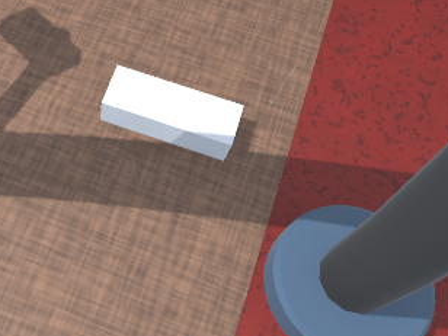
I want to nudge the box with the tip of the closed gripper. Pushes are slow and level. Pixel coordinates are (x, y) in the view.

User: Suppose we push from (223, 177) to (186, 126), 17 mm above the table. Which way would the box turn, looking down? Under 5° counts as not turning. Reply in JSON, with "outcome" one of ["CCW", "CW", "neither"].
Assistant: {"outcome": "CCW"}
